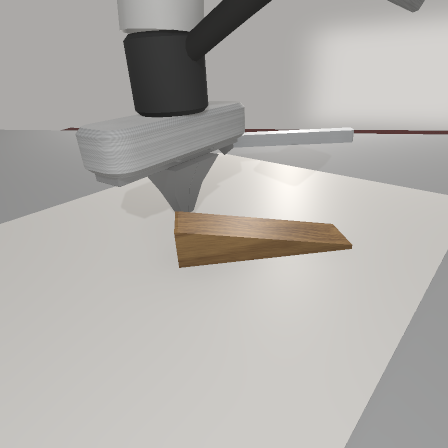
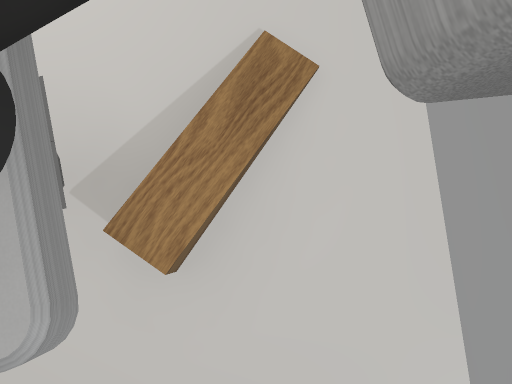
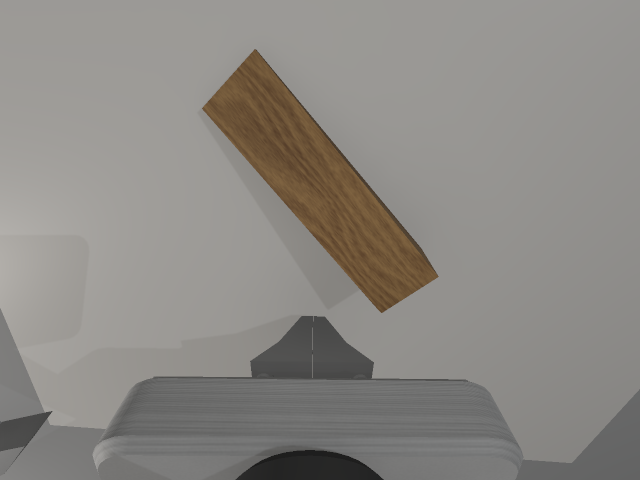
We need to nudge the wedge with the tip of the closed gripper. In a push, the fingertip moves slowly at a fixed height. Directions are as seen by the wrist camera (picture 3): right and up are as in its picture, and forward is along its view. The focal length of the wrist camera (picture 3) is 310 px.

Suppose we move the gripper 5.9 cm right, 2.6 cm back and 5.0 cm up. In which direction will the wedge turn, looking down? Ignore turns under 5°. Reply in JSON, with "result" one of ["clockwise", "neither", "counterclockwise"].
{"result": "counterclockwise"}

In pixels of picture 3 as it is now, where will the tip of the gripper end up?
[449, 219]

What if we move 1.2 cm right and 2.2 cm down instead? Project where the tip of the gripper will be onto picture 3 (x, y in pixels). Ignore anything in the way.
[336, 363]

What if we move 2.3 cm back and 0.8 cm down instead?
[311, 351]
